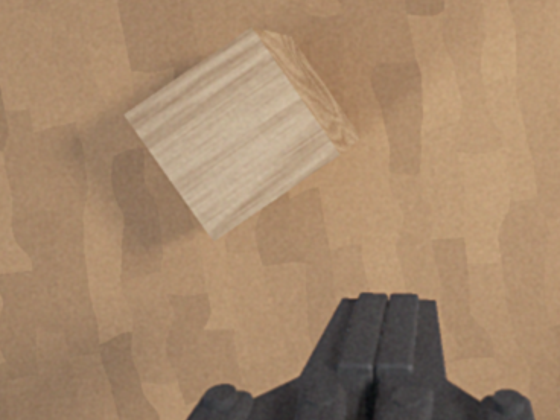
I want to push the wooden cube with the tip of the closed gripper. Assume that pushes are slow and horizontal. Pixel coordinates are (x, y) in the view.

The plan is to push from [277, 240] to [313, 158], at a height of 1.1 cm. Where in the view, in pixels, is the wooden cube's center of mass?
[256, 127]

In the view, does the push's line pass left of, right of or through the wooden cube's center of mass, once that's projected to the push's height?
Right of it

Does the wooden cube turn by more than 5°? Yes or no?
Yes
